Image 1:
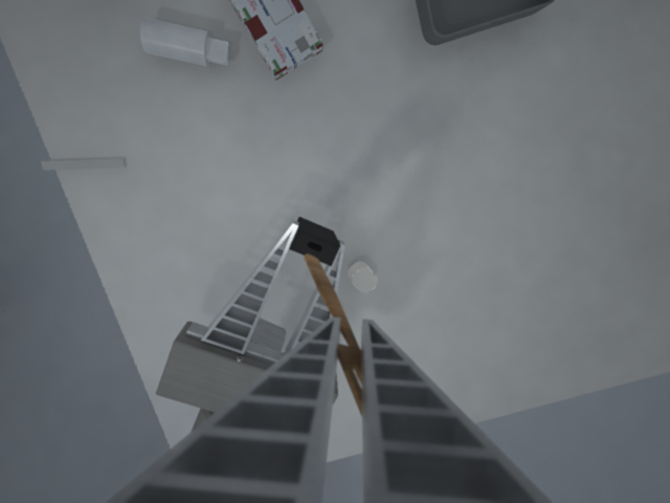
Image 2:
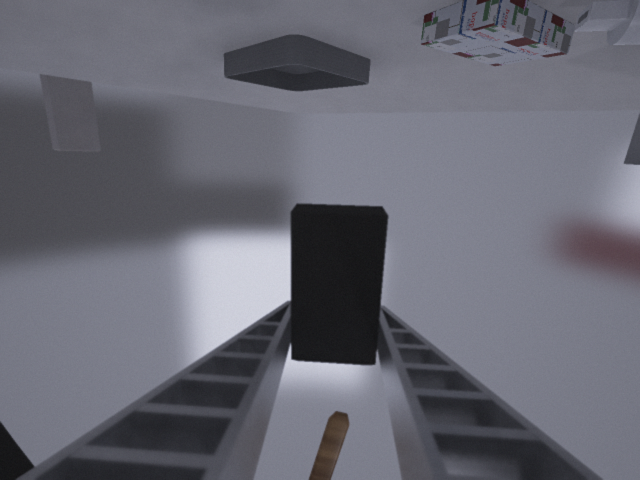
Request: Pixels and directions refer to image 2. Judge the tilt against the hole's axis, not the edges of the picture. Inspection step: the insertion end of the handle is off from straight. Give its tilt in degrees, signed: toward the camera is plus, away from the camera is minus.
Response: -6°
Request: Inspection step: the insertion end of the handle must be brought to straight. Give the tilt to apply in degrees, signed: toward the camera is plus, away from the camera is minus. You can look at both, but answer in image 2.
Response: 6°
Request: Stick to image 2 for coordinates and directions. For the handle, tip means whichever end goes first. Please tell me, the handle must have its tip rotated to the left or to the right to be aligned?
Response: To the left.
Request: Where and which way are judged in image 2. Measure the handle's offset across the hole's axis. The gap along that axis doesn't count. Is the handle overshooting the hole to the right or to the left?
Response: right
